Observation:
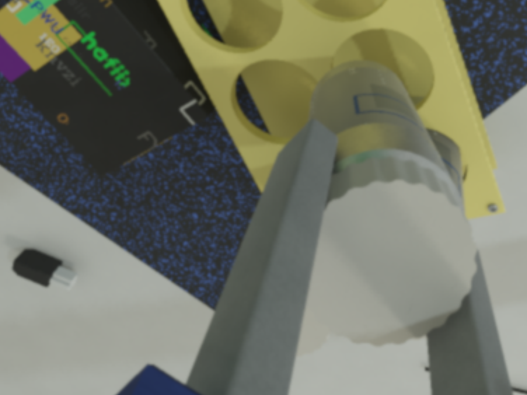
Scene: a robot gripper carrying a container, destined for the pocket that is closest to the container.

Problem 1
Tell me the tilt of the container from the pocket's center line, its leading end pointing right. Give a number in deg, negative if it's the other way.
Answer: -9

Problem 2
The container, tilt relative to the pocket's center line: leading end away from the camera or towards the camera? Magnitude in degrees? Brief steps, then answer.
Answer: Leading end at [359, 106]
50 mm back along its center line: [368, 153]
If it were straight, that would be at [339, 181]
The difference has a component of 29.3 px towards the camera
At about 2.22 px/mm, that's 29.3 / 2.22 = 13.2 mm
Its rear end leans asin(13.2 / 50) = 15° that way, so its leading end points away from the camera
=> away, 15 degrees

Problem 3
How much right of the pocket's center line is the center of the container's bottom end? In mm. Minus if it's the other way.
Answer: -6.9

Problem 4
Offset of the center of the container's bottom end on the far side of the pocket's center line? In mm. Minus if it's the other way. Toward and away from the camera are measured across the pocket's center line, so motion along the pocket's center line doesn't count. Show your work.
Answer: Leading end at [359, 106], pocket at [381, 76]
Gap along the axis ≈ 14.5 mm
Pushed straight in, it lands at [363, 90]
Its miss has a component of 17.5 px away from the camera
Scale that way ≈ 1.79 px/mm
Offset = 17.5 / 1.79 = 9.8 mm
=> 9.8

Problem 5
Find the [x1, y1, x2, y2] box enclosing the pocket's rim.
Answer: [330, 28, 434, 120]
